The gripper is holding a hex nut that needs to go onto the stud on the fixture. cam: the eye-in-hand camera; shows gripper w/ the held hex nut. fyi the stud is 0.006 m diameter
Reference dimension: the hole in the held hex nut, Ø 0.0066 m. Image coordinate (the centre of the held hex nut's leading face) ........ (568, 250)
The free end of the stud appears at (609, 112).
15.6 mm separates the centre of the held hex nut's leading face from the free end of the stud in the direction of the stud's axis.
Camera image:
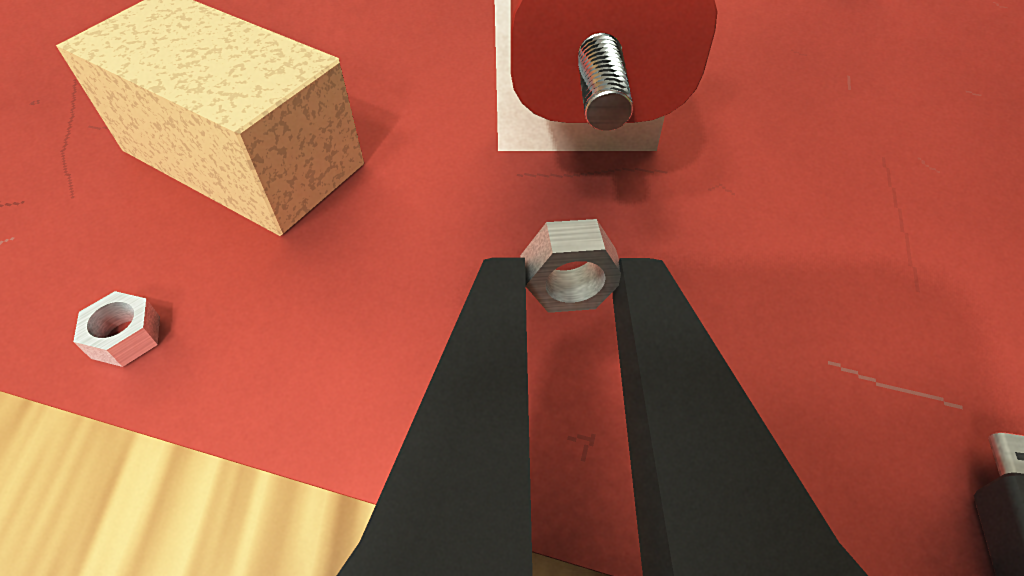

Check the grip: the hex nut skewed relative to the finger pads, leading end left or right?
Left
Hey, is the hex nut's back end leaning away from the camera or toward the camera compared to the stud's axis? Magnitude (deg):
Toward, 4 degrees
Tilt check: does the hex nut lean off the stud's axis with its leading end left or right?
Left
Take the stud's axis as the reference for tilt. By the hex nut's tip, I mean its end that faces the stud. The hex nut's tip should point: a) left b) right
b
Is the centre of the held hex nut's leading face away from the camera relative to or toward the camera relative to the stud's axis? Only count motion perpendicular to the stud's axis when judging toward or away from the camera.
Away
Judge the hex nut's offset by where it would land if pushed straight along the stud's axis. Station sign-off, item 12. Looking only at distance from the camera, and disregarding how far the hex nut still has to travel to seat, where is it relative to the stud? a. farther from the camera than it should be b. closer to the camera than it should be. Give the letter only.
a
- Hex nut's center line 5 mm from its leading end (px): (575, 281)
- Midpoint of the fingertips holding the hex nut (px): (570, 273)
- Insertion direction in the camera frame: [0.00, -0.79, 0.61]
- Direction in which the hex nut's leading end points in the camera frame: [-0.10, -0.74, 0.67]
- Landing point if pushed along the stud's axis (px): (561, 160)
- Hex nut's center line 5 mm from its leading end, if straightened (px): (570, 284)
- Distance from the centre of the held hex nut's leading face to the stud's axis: 9.2 mm
